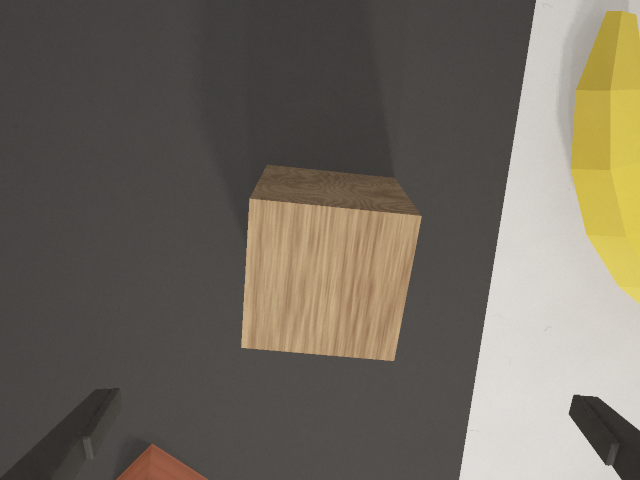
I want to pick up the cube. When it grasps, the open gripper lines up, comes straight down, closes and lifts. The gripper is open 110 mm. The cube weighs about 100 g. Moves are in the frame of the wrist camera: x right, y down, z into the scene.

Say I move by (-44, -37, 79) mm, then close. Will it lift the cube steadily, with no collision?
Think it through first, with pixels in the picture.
Open fingertips: (98, 242) and (363, 247)
Their height above the table: 18 mm
Way in: a finger hits the cube at (378, 280).
Answer: No

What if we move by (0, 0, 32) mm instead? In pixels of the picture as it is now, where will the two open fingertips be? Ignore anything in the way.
(166, 362) and (514, 367)

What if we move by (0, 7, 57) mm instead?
(188, 364) and (486, 368)
